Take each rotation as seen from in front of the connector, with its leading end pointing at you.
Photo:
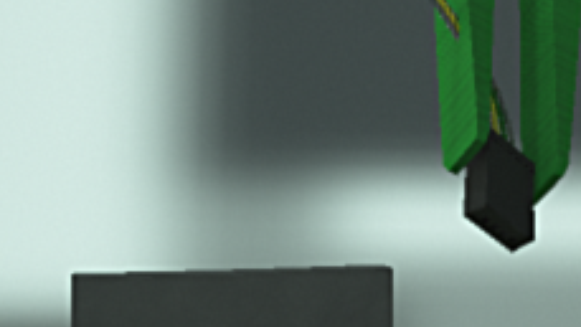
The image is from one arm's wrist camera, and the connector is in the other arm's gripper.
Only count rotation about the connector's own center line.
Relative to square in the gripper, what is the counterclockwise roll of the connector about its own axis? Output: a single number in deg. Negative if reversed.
-17
